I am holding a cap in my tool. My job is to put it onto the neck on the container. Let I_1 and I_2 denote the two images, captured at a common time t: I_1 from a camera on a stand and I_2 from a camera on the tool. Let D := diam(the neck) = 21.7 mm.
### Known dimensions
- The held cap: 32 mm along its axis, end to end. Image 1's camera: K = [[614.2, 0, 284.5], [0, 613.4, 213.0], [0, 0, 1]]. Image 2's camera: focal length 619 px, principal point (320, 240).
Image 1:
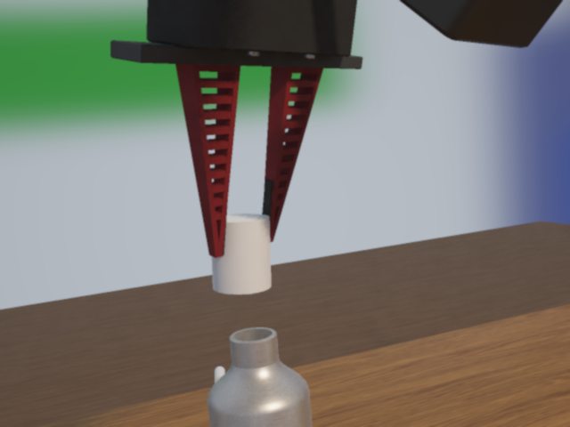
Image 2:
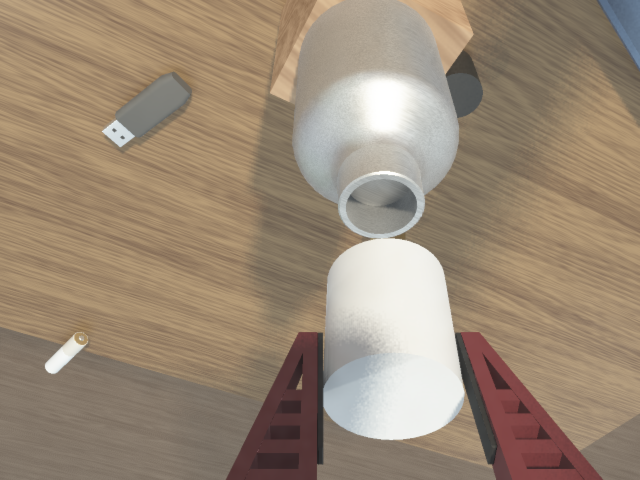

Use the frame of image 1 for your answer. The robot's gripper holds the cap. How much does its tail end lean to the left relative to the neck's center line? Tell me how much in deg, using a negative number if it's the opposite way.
-4

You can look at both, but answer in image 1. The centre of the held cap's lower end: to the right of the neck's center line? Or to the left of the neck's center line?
Left

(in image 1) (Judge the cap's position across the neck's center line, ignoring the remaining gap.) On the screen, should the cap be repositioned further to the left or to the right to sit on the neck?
It should be repositioned further to the right.

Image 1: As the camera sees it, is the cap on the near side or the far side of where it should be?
the far side

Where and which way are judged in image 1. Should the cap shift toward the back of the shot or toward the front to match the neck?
Toward the front
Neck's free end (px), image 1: (252, 334)
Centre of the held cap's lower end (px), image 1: (242, 287)
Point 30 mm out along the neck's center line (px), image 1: (246, 270)
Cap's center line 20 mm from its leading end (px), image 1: (240, 243)
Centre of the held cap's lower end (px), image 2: (385, 282)
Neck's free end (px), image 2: (381, 207)
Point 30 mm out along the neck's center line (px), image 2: (389, 297)
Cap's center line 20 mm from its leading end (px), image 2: (389, 350)
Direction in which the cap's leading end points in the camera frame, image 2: [0.04, -0.63, 0.77]
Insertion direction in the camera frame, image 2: [0.01, -0.68, 0.74]
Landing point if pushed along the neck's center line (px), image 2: (379, 220)
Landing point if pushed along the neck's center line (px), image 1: (246, 333)

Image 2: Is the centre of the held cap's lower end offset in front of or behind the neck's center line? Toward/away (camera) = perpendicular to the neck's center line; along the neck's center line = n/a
Behind

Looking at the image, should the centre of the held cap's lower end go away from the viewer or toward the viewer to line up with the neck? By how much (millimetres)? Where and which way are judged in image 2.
4.1 mm toward

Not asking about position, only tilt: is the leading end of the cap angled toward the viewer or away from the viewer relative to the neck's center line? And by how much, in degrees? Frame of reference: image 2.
4 degrees away

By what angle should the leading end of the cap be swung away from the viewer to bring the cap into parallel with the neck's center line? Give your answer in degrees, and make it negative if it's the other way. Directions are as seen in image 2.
-4
